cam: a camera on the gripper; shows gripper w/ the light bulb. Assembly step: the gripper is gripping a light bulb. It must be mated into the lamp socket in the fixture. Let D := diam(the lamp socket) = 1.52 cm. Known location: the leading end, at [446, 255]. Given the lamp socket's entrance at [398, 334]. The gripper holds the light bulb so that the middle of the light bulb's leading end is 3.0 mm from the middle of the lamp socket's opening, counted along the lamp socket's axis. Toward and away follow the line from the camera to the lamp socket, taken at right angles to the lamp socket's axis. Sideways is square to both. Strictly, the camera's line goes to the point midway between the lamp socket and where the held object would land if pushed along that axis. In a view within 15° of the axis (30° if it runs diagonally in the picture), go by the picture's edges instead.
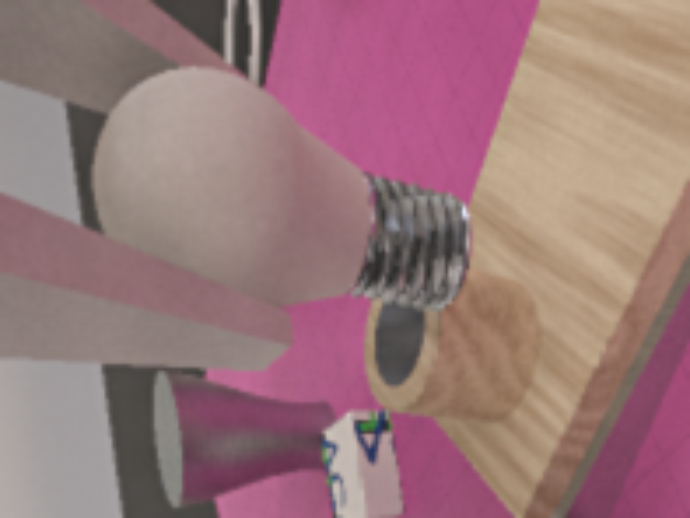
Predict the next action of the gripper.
Swing the light bulb's back end 2° towards the camera, pivoting on its leading end. Shift the light bulb 11.2 mm down in the image and 14.2 mm away from the camera. Then guide it straight in.
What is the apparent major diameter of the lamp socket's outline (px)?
107 px
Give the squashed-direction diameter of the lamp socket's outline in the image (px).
49 px
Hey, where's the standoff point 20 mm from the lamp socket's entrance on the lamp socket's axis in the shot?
[270, 310]
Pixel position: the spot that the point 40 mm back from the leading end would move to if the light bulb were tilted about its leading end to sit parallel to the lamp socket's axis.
[113, 168]
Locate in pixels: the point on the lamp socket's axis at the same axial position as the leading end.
[380, 331]
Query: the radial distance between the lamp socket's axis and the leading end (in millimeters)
18.1 mm
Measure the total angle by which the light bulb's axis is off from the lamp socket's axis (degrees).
3°
